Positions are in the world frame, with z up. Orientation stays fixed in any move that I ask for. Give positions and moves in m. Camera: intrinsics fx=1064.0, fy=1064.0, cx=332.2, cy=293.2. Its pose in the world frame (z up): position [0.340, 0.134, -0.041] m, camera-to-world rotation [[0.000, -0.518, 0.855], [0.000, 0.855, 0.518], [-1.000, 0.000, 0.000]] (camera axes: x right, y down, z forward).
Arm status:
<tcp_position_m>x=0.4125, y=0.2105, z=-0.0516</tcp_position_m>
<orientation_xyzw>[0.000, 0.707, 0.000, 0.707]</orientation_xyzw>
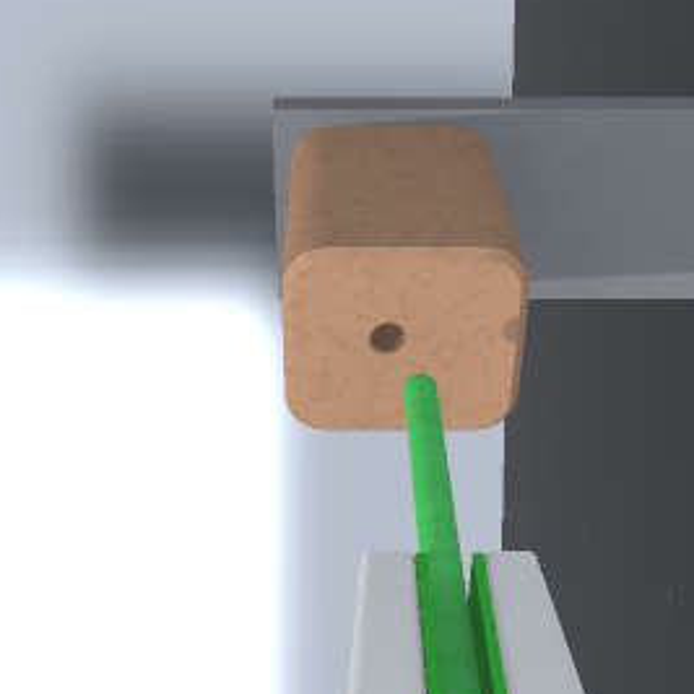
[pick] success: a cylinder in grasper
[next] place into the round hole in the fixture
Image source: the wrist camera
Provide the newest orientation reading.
[0.000, 0.707, 0.000, 0.707]
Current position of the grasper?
x=0.4125, y=0.2105, z=-0.0516
